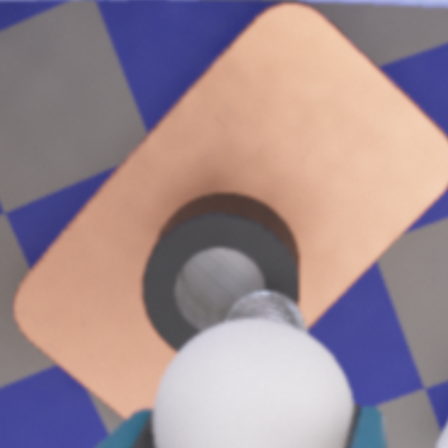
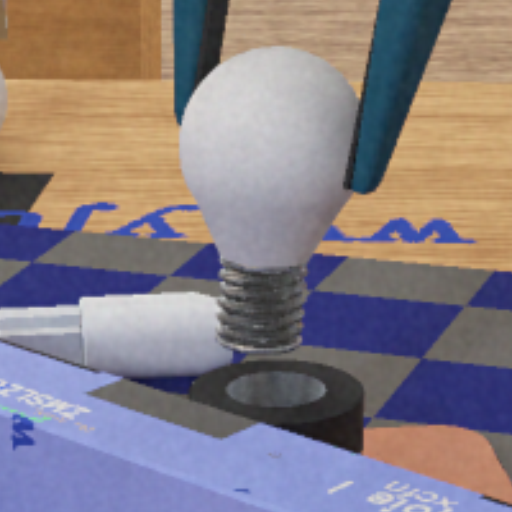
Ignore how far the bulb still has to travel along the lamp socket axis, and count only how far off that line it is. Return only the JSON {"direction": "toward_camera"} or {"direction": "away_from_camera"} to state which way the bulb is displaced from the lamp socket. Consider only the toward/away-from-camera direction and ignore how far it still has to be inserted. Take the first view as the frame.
{"direction": "away_from_camera"}
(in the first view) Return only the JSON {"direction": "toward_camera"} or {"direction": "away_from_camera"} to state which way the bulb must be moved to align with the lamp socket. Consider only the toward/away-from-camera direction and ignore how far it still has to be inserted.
{"direction": "toward_camera"}
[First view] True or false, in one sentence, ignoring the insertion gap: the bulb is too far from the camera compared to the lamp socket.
True, it is too far from the camera.
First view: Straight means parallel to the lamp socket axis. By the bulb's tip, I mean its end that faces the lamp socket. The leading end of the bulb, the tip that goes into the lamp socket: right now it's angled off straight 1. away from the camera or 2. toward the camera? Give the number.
2
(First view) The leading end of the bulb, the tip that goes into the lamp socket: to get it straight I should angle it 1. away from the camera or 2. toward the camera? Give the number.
1
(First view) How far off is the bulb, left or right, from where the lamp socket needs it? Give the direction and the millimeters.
8 mm right
